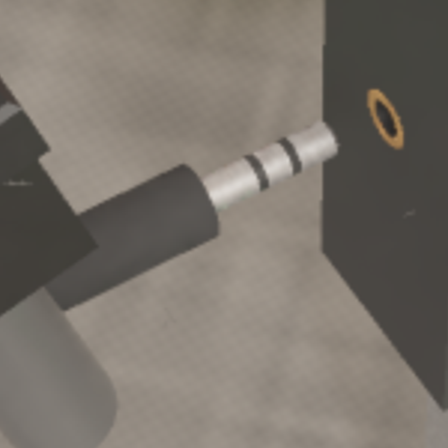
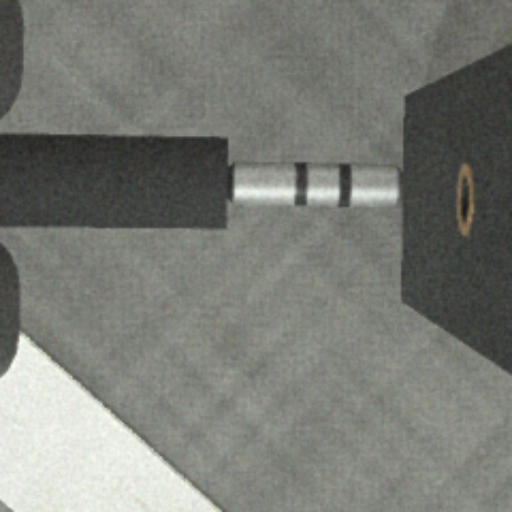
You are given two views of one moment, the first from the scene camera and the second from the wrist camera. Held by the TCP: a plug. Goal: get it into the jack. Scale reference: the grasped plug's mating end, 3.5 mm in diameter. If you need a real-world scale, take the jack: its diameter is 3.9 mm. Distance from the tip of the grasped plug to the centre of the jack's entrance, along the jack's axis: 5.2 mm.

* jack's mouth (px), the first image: [385, 118]
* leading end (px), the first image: [331, 135]
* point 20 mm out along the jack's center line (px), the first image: [197, 210]
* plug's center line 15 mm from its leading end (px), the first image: [189, 205]
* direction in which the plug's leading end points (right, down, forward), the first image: [0.85, -0.41, 0.34]
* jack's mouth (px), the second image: [465, 199]
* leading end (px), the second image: [401, 185]
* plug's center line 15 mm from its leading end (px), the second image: [214, 183]
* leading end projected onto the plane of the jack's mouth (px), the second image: [464, 186]
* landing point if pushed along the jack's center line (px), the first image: [379, 112]
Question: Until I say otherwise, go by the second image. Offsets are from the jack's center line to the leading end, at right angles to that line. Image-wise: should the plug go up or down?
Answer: Down
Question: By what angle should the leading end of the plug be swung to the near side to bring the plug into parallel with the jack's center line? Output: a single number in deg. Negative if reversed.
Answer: 0
